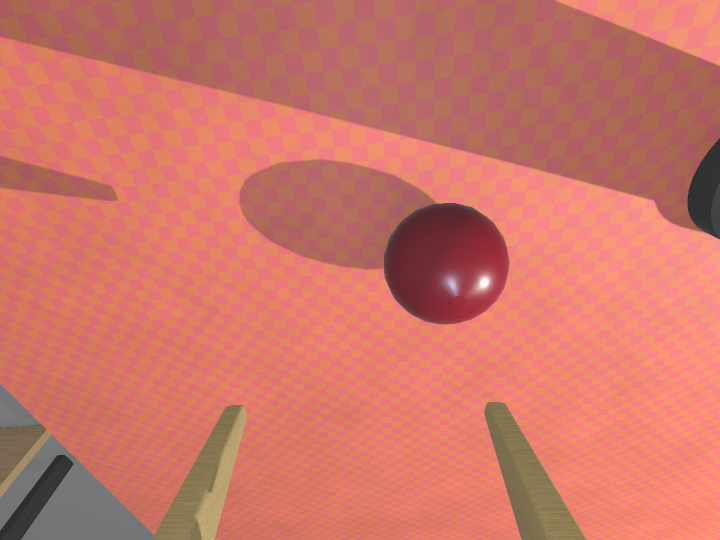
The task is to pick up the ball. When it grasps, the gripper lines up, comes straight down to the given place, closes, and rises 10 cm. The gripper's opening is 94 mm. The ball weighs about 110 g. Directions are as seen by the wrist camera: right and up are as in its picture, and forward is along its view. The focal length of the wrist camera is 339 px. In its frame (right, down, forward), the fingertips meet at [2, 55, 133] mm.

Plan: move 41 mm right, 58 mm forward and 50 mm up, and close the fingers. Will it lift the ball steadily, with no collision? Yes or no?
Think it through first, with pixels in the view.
Open fingertips: [352, 279] and [519, 277]
Their height above the table: 44 mm
Way in: clear.
The fingers overlap it by 25 mm from their tips.
Width at the pads: 66 mm
Once gripped, the pads press on it about 10° from head-on.
Weight: about 110 g
Center of mass: [443, 263], 4 mm horizontally from the middle of where it's gripped
The pads can hold that.
Answer: Yes
